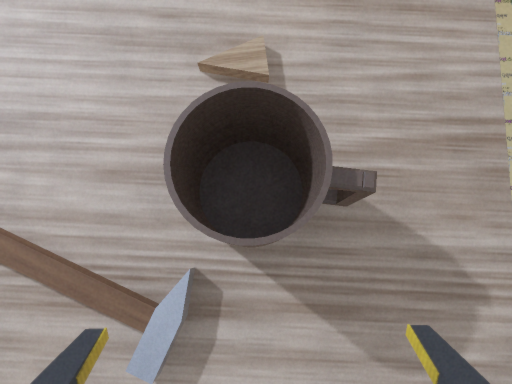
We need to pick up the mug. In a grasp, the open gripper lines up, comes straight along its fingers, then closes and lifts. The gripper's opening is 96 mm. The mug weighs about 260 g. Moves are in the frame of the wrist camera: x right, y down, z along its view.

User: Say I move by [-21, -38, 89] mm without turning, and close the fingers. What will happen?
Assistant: A finger hits the mug on the way in.

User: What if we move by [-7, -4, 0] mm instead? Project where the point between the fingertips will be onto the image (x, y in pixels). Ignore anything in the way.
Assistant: [234, 319]

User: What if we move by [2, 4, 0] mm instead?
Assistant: [263, 344]

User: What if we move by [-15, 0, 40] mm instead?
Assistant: [223, 293]

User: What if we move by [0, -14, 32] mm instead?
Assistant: [256, 264]
